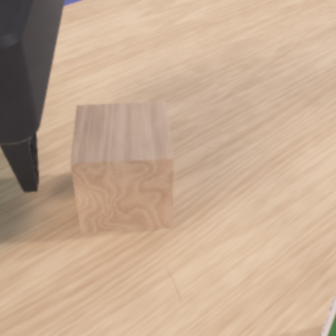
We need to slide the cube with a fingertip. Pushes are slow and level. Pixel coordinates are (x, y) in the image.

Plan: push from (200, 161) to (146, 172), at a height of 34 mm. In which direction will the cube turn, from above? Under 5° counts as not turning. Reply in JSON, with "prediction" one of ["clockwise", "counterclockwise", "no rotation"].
{"prediction": "clockwise"}
